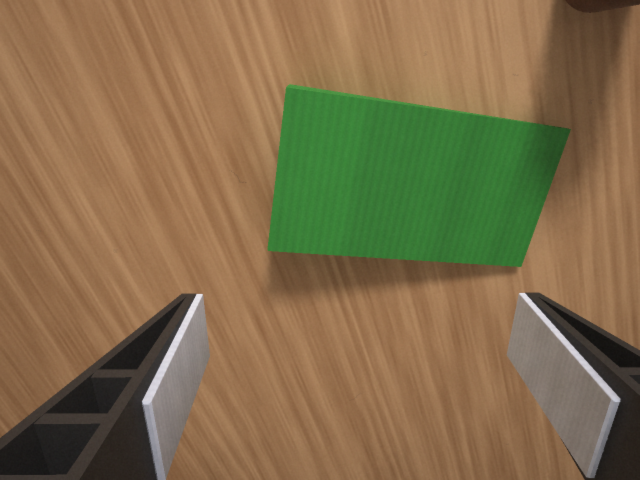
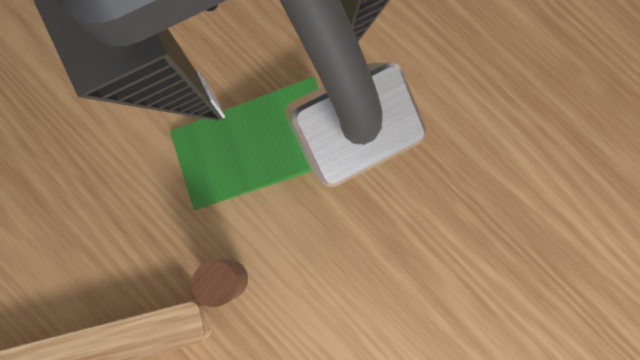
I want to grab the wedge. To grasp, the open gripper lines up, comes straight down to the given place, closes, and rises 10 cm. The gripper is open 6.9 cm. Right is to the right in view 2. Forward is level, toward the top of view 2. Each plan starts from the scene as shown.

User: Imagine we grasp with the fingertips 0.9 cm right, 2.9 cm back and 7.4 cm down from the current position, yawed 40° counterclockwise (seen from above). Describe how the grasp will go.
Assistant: A finger hits the wedge on the way in.

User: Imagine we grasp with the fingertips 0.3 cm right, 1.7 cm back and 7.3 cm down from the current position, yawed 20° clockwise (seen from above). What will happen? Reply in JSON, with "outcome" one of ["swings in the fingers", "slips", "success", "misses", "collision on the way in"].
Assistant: {"outcome": "slips"}
